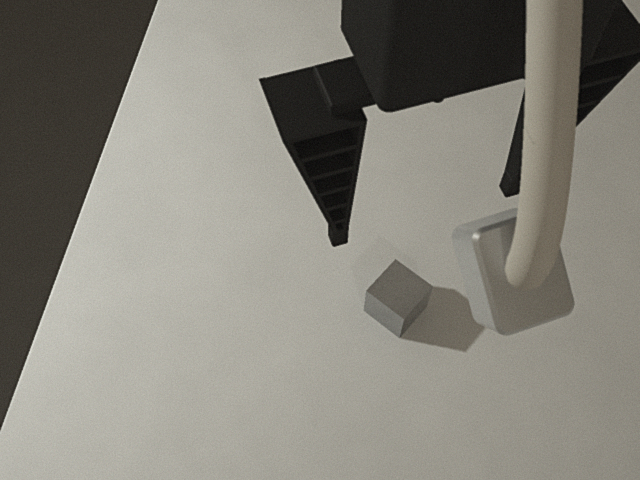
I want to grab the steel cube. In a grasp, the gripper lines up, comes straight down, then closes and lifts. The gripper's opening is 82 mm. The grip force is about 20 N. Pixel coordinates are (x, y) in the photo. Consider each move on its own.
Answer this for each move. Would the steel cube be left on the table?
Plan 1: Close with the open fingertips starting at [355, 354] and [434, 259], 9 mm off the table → No
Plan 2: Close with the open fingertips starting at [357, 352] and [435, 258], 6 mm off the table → No
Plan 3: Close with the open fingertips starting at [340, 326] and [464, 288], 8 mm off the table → No
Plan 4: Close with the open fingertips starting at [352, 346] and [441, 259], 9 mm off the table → No
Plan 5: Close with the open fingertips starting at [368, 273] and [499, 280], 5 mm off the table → Yes
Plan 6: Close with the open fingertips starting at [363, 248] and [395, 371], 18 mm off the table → Yes
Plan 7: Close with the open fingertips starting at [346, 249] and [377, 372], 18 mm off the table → Yes
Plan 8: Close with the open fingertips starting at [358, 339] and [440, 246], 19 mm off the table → No
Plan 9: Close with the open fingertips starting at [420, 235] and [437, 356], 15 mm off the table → Yes
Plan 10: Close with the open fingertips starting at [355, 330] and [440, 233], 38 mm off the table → Yes
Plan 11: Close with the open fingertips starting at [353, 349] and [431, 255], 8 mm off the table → No
